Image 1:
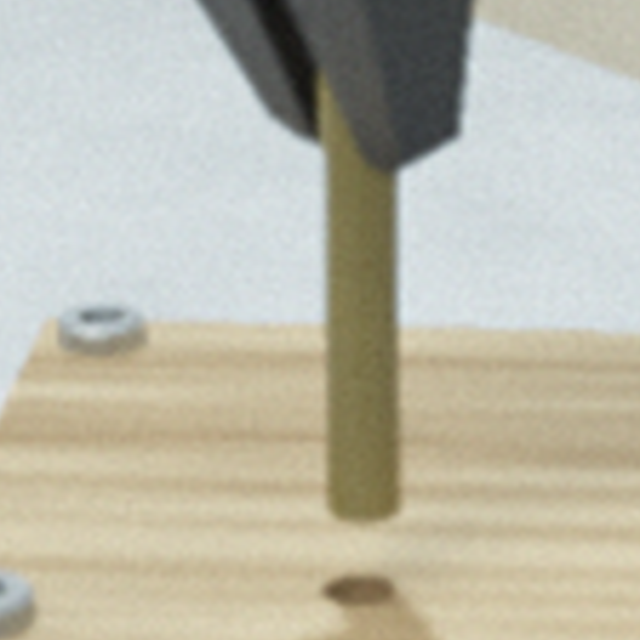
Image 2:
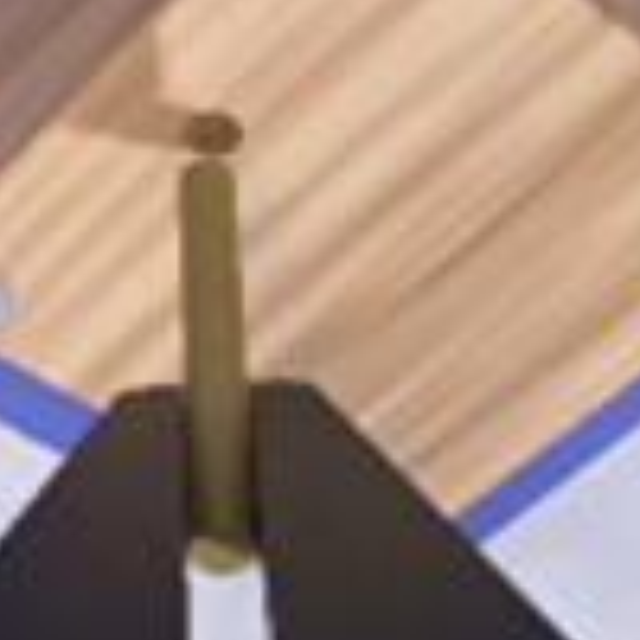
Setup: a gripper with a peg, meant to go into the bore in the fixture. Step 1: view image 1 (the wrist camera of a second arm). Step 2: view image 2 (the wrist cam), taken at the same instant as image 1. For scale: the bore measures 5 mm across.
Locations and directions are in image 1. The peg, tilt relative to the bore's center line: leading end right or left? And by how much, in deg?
0 degrees
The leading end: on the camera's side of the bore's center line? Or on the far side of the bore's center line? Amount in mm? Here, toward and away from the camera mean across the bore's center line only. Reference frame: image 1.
0.6 mm to the camera's side
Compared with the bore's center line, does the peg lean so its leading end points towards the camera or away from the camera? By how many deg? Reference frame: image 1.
0 degrees
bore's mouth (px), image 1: (359, 590)
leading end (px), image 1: (364, 508)
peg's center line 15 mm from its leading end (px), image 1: (362, 287)
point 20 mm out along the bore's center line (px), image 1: (356, 301)
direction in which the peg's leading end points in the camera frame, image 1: [-0.04, 0.92, 0.39]
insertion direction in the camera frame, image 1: [-0.04, 0.92, 0.39]
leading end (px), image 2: (206, 181)
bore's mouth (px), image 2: (212, 134)
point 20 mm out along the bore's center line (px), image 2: (220, 301)
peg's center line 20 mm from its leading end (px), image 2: (214, 358)
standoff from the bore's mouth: 6.1 mm
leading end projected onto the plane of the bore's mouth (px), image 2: (204, 134)
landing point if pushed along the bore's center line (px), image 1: (365, 594)
